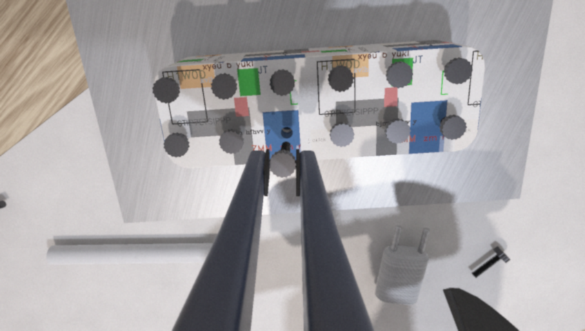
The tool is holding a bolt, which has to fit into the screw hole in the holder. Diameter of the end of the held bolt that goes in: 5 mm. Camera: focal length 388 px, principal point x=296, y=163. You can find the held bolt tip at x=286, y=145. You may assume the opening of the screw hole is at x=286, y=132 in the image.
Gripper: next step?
Swing the bolt's back end 3 degrees right, pivoting on its tip. Move the bolt 4.5 mm closer to the camera. Then slide it straight in.
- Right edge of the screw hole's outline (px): x=292, y=133
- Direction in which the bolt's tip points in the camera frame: [0.04, -0.37, 0.93]
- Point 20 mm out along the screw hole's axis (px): x=286, y=145
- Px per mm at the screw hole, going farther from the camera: 1.9
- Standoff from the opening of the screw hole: 7.8 mm
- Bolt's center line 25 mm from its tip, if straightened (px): x=285, y=164
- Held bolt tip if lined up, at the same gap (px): x=286, y=137
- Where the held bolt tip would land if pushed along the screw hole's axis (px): x=286, y=140
